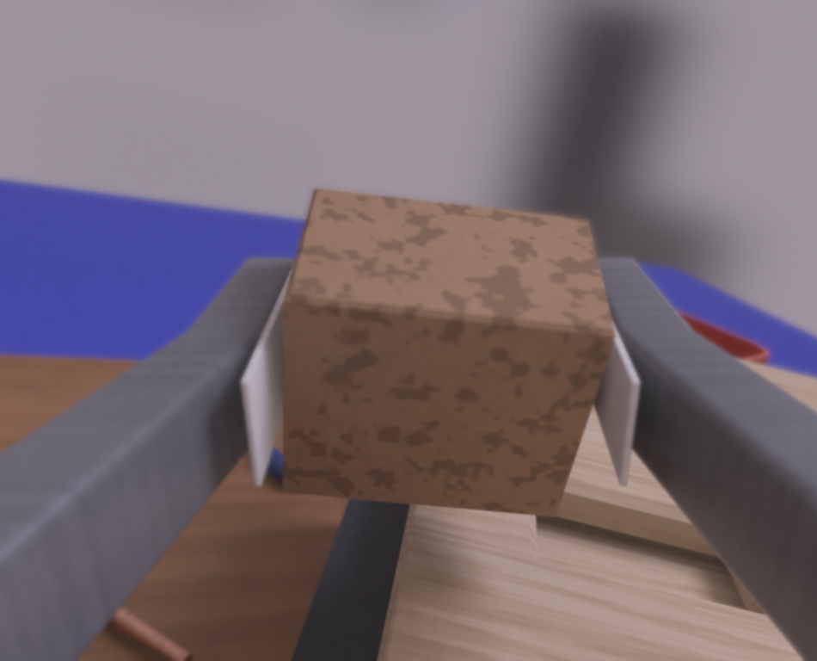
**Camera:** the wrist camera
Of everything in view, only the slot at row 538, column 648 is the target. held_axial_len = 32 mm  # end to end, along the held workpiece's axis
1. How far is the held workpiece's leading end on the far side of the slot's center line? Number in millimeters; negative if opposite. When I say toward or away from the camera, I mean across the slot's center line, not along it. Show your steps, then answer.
Lower end at (422, 441), slot at (648, 538)
Gap along the axis ≈ 13.5 mm
Pushed straight in, it lands at (402, 522)
Its miss has a component of 67.1 px toward the camera
Scale that way ≈ 3.21 px/mm
Offset = 67.1 / 3.21 = 20.9 mm
=> -20.9

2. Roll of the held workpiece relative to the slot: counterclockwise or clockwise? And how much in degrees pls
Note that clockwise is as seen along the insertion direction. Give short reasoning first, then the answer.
Across its lower end, its midline runs from (300, 429) to (542, 452)
Matched to the slot, that would run from (303, 418) to (543, 464)
So it's rolled about 7° counterclockwise
=> Counterclockwise, 7°

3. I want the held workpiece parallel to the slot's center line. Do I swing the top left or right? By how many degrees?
0°

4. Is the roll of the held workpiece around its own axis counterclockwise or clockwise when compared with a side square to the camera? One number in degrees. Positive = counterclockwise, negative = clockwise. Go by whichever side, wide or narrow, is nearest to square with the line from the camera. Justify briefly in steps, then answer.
Across its lower end, its midline runs from (300, 429) to (542, 452)
Square to the camera, that would run from (302, 422) to (543, 460)
So it's rolled about 5° counterclockwise
=> 5

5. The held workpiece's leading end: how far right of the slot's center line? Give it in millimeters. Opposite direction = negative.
-36.4

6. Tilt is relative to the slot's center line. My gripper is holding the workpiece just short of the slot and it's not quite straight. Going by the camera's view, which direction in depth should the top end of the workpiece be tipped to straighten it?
Away from the camera

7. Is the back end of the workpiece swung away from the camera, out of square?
No

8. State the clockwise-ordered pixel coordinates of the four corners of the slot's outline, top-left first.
(535, 475), (736, 525), (781, 612), (542, 552)

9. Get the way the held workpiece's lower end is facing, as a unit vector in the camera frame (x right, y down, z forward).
[-0.12, 0.77, 0.63]

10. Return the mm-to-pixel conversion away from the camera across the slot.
3.0
